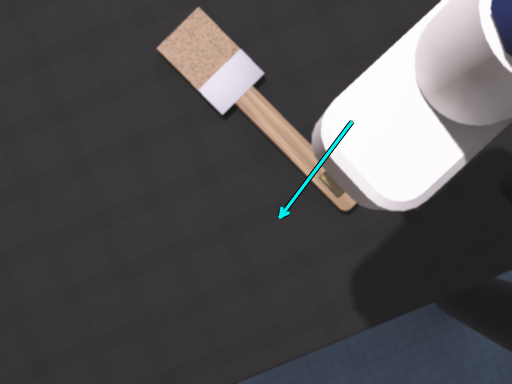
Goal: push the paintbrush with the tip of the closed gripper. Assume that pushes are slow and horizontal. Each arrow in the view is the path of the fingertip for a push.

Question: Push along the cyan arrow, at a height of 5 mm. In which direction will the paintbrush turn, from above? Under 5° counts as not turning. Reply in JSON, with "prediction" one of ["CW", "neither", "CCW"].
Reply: {"prediction": "CW"}

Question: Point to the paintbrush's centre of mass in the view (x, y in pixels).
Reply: [247, 99]
